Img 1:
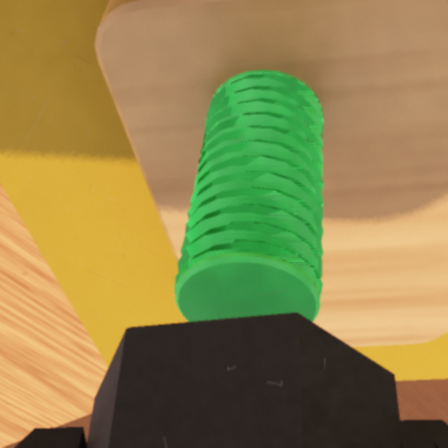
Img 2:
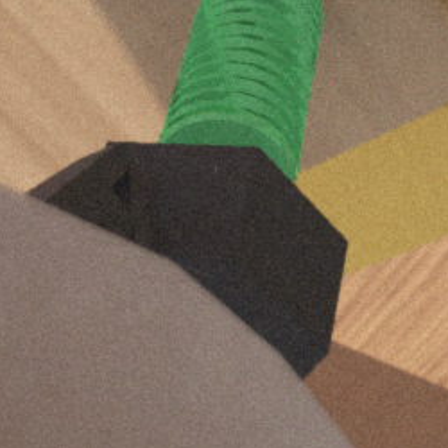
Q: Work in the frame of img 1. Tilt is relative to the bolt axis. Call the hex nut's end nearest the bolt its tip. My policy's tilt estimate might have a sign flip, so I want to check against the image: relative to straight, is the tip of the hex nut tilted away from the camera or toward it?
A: The tip is tilted toward the camera.

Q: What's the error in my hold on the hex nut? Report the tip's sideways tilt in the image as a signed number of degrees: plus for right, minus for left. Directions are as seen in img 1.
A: -4°

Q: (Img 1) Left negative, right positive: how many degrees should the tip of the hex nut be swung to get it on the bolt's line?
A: 4°

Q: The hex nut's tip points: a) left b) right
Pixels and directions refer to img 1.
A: a

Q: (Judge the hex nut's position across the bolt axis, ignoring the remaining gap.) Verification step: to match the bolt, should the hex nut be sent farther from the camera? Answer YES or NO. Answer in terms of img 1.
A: NO
